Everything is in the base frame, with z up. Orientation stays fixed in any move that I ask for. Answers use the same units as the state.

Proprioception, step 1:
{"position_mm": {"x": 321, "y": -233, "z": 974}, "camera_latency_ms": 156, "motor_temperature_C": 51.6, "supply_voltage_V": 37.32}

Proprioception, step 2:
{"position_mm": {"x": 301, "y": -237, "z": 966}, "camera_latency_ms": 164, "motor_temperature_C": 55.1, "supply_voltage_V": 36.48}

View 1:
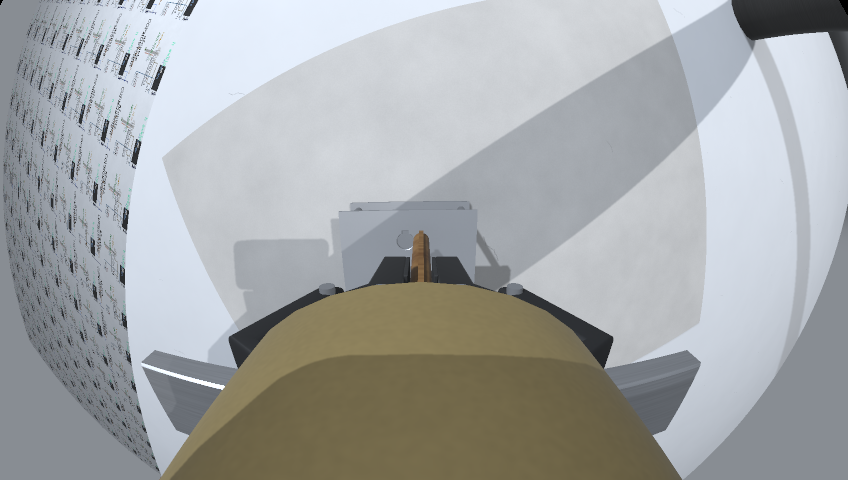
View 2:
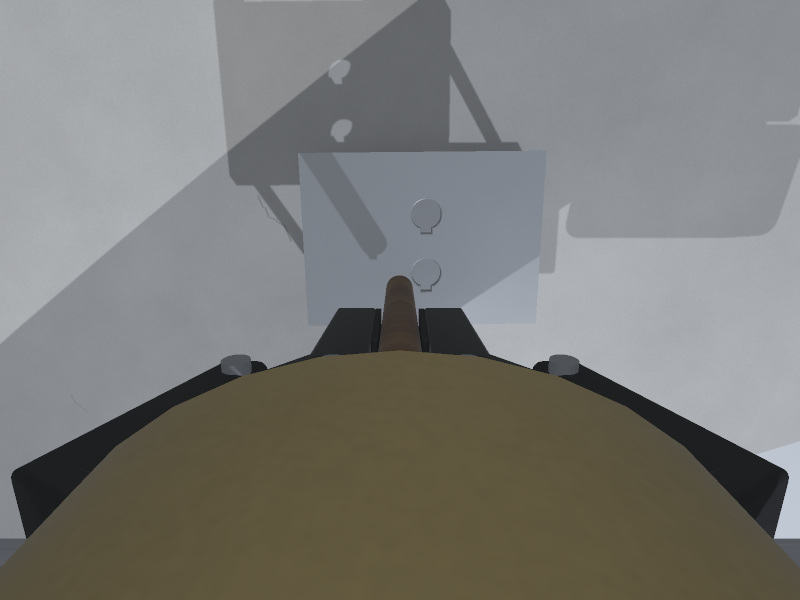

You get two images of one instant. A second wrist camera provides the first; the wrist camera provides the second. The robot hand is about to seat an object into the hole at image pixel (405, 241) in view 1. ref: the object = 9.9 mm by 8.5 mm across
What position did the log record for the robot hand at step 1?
{"x": 321, "y": -233, "z": 974}
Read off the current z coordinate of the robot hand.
966 mm
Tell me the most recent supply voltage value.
36.48 V
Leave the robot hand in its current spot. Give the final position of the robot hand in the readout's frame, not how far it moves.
{"x": 301, "y": -237, "z": 966}
